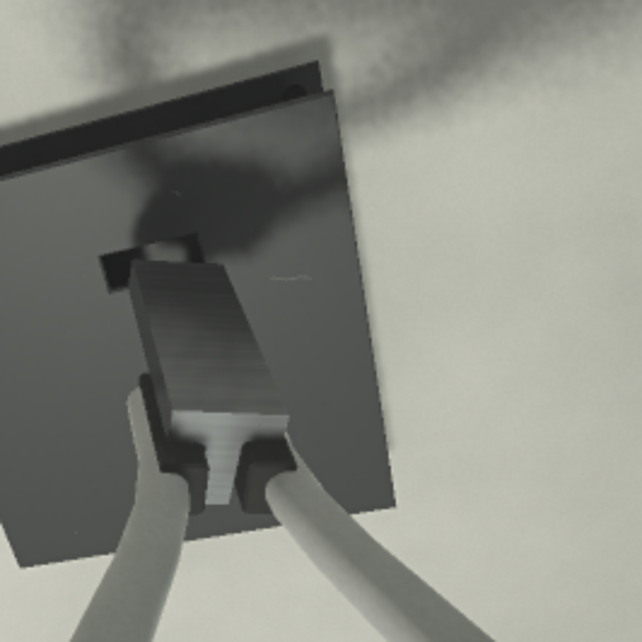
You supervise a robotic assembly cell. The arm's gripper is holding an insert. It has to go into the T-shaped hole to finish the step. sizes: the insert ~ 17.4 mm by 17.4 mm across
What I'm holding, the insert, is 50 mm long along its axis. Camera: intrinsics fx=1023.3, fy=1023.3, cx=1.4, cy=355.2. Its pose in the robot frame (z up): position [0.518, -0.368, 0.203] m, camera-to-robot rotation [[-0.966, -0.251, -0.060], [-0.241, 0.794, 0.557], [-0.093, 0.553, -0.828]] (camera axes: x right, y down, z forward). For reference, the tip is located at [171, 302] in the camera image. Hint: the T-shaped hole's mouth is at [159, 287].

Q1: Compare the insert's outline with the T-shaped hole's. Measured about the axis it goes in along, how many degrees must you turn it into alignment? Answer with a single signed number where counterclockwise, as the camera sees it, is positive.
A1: +21 degrees

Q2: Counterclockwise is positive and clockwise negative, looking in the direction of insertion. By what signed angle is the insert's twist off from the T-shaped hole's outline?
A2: -21°

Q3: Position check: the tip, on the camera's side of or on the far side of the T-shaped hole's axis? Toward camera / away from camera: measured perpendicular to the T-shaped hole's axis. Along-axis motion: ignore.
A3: camera's side

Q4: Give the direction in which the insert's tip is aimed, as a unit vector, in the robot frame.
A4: [0.09, 0.06, -0.99]

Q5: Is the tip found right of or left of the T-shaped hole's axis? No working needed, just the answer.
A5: right

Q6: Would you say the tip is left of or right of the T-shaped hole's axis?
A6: right

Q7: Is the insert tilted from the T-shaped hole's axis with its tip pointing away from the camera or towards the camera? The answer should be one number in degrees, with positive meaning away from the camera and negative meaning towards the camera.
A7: 1

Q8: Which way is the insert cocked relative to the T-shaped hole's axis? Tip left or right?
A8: left

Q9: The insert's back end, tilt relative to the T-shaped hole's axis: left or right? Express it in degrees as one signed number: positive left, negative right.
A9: -6

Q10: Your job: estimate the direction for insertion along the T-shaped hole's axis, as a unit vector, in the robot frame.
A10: [0.00, 0.00, -1.00]

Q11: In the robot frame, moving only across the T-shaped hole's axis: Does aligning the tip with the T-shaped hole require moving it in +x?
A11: yes

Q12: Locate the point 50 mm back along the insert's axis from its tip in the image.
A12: [220, 459]

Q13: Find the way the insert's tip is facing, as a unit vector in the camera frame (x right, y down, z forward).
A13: [-0.01, -0.53, 0.85]

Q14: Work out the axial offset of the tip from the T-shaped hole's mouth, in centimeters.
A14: 1.1 cm

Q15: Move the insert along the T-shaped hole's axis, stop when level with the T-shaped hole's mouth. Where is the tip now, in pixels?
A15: [168, 274]
